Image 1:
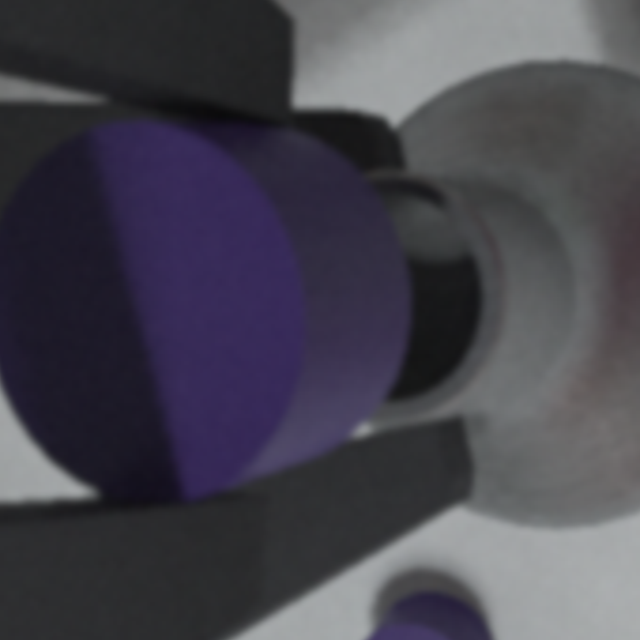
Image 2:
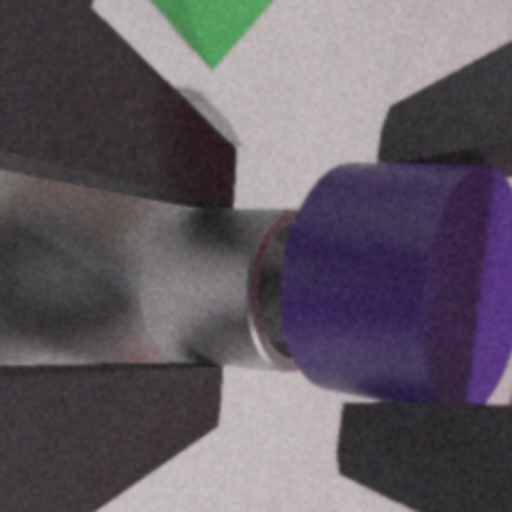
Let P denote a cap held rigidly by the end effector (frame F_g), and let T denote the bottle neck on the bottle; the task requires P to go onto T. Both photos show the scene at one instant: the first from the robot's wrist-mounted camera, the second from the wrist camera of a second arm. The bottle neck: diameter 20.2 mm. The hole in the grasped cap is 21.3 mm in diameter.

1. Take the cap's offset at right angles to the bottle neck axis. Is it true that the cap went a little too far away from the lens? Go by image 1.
Yes
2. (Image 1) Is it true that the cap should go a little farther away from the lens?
No
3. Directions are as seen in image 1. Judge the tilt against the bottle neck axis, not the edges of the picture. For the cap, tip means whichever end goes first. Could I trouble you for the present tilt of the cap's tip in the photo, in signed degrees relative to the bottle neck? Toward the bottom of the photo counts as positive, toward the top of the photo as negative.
-4.0°
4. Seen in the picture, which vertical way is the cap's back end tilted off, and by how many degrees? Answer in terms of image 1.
Down, 4.0°
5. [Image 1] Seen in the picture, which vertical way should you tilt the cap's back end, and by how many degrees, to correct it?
Up, 4.0°
